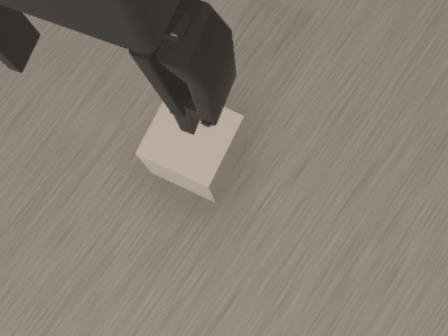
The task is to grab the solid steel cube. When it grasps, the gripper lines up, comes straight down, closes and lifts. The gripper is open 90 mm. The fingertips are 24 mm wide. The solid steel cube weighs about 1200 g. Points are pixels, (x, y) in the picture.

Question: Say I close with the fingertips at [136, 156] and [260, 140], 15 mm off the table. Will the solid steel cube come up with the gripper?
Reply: Yes.
